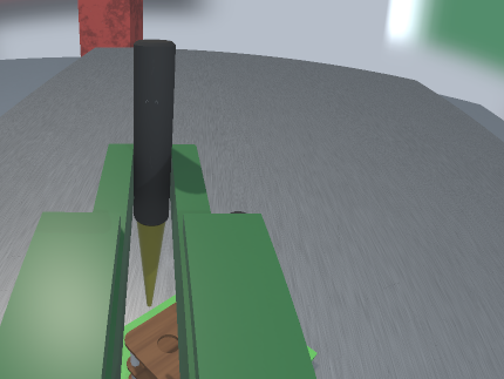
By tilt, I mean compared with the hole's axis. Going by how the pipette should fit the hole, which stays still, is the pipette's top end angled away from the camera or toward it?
The top end is angled 4 degrees away from the camera.

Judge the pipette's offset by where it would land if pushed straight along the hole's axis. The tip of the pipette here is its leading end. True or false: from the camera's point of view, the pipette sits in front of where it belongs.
True

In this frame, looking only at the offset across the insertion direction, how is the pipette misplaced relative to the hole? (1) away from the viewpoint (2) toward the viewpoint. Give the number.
2

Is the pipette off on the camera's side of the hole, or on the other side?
the camera's side

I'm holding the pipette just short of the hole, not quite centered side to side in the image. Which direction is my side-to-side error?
Leftward.

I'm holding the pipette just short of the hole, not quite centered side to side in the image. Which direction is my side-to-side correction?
Rightward.

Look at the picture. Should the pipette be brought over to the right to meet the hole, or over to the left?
right
